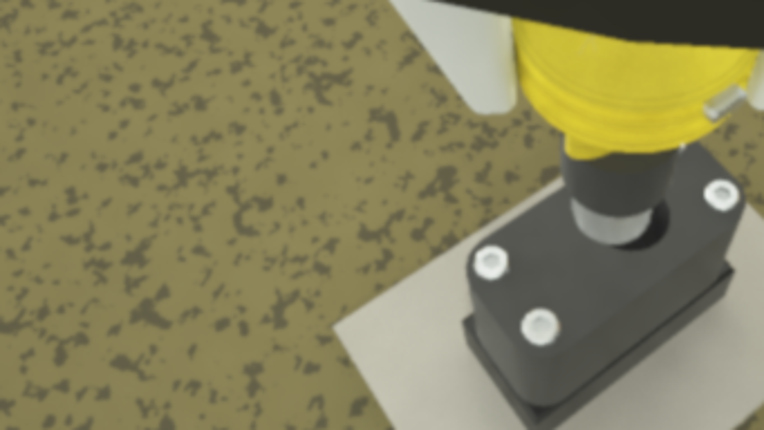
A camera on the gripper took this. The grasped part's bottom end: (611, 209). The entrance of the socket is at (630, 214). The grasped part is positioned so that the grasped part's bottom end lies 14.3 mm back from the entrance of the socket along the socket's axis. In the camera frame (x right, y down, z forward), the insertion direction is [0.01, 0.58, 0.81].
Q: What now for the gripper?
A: Tilt the grasped part's upper end 4° farther from the camera, pivoting on its leading end. Shift the grasped part 3.4 mm right and 7.3 mm farther from the camera. Then push it straight in.
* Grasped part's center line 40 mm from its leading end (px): (627, 79)
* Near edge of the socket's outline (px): (624, 250)
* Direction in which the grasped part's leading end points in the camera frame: [0.02, 0.53, 0.85]
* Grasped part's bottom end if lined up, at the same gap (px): (636, 176)
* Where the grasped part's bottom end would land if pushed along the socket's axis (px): (606, 245)
